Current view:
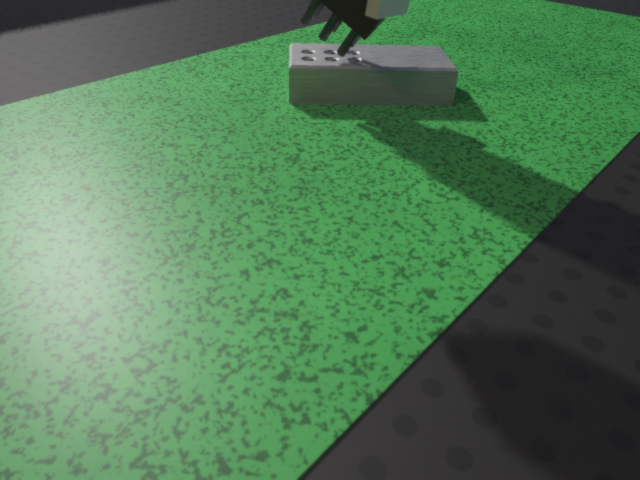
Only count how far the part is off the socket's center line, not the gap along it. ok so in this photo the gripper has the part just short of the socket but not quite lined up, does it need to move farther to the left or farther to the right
farther to the right
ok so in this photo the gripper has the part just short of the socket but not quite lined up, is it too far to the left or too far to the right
too far to the left
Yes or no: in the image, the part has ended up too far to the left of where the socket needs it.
Yes
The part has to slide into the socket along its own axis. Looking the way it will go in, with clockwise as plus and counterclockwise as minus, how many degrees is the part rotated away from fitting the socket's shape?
+25.1°
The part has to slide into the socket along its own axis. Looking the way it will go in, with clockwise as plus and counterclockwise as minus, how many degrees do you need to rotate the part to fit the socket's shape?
-25.1°
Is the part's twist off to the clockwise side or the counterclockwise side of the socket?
clockwise
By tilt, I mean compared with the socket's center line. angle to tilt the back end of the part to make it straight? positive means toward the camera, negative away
-22.8°
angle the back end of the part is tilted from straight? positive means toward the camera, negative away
+22.8°
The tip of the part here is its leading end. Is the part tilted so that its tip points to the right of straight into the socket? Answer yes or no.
no
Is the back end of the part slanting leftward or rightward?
It slants rightward.
